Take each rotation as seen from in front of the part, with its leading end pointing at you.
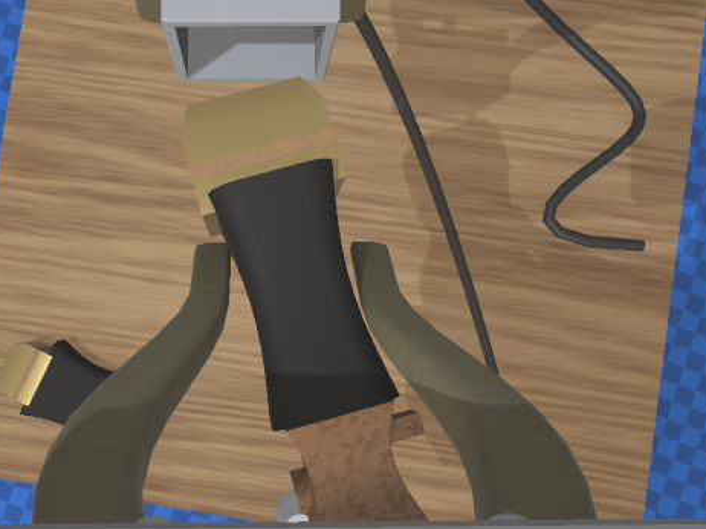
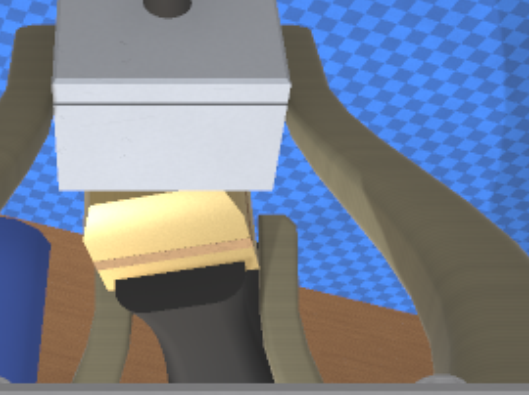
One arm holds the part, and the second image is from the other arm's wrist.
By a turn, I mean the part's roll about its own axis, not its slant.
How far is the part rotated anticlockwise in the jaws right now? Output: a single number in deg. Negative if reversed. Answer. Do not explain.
0
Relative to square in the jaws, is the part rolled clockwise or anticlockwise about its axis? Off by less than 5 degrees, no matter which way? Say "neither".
neither
